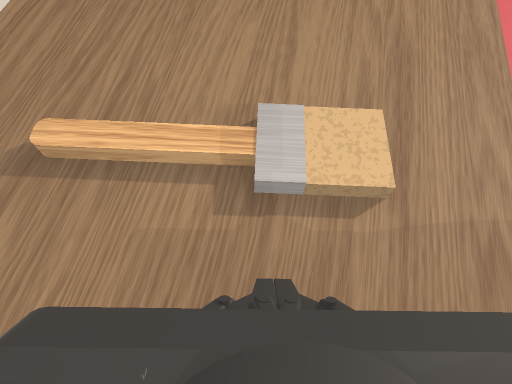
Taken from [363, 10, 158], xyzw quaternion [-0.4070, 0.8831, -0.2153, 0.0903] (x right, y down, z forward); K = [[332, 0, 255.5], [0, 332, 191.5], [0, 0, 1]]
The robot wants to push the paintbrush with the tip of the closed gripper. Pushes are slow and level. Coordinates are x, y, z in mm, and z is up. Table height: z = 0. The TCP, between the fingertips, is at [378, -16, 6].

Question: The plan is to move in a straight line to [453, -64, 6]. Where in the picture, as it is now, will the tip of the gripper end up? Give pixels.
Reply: [246, 130]

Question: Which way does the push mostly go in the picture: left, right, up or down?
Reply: up

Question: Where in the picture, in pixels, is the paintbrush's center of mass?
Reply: [251, 146]

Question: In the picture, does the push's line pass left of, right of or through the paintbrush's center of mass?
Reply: Through it

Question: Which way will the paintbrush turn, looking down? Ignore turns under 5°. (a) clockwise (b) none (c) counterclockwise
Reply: b
